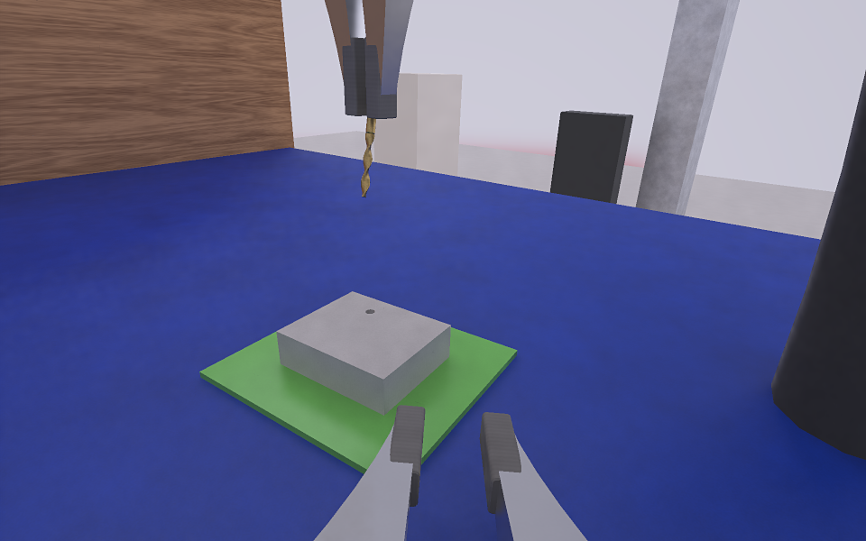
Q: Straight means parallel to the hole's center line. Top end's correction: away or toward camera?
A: toward
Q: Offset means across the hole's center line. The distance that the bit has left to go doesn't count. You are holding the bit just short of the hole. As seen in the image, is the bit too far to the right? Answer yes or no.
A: No
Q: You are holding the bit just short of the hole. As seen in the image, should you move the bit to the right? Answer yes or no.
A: Yes
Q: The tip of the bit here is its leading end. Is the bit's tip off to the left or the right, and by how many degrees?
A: The left, 7°
